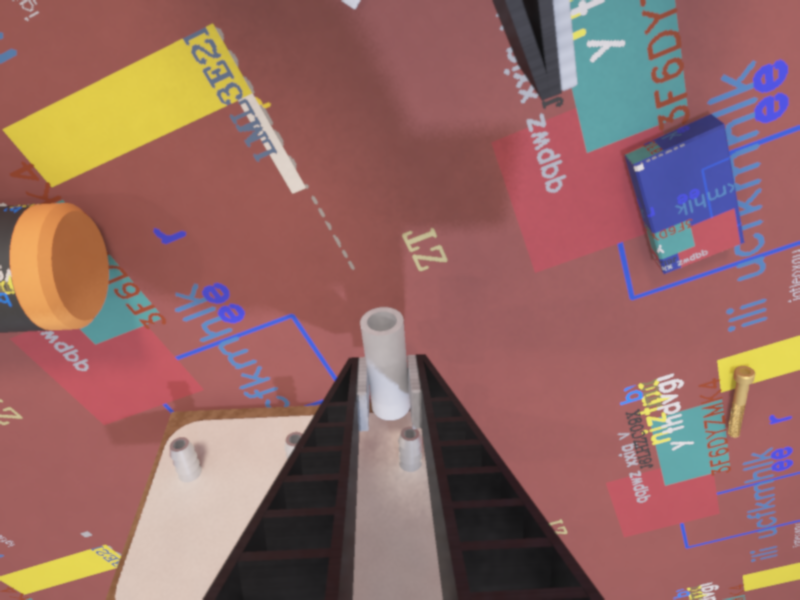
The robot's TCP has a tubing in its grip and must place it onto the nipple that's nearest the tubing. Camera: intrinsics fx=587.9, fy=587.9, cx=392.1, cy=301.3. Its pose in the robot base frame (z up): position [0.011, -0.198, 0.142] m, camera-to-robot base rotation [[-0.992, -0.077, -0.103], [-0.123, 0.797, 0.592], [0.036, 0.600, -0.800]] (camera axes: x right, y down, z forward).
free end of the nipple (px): x=410, y=433
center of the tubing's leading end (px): x=391, y=405
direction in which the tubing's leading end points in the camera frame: [0.07, 0.77, 0.63]
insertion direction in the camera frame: [0.03, 0.80, 0.60]
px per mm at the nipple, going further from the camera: 2.7
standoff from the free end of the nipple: 11.3 mm
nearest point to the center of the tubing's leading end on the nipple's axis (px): x=409, y=407
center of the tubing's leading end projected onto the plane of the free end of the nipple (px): x=392, y=432
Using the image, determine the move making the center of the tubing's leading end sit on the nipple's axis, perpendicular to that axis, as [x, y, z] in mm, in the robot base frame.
[-5.1, -0.8, 0.7]
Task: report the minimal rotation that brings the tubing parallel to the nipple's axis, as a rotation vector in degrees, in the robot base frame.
[2, 0, -3]
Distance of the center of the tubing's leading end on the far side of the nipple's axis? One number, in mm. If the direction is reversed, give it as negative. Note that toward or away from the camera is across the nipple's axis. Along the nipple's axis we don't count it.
0.6
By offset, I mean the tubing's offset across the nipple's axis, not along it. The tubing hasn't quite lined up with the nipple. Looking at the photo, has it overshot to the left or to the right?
It has overshot to the left.
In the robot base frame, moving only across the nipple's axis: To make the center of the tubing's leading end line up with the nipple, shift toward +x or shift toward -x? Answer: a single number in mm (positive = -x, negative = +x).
5.1
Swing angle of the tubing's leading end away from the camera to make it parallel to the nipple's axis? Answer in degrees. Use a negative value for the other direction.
-2
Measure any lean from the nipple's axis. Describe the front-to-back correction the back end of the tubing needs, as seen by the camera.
Leaning away from the camera
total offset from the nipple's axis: 5.2 mm
